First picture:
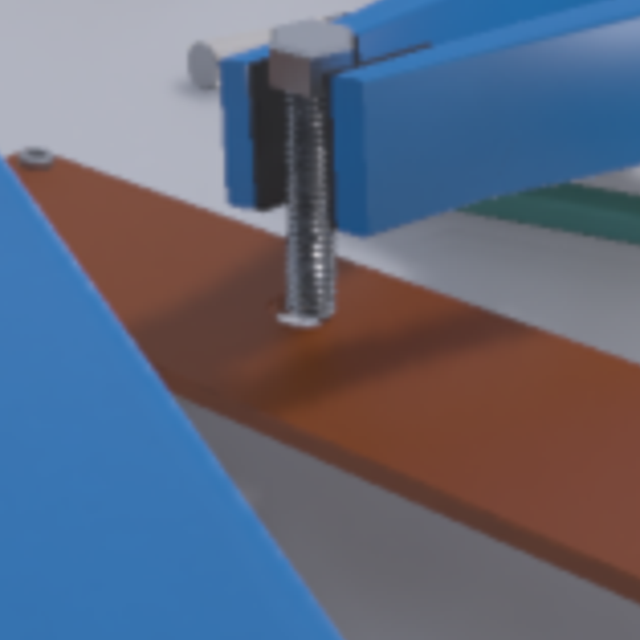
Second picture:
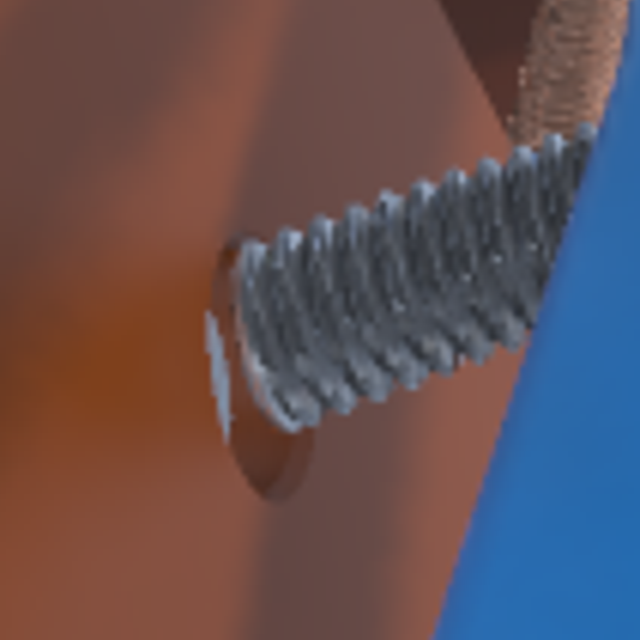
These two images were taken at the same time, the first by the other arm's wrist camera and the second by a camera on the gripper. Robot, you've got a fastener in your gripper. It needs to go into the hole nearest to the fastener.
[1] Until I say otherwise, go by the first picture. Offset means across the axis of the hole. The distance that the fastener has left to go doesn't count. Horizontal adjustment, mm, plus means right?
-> -1 mm

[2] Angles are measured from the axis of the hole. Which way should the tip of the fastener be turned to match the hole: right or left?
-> Left

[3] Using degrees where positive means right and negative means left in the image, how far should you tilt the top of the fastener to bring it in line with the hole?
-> 5°

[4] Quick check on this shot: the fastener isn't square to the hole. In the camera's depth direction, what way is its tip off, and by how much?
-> Away from the camera, 6°

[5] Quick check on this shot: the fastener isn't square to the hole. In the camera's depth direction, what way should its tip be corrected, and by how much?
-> Toward the camera, 6°
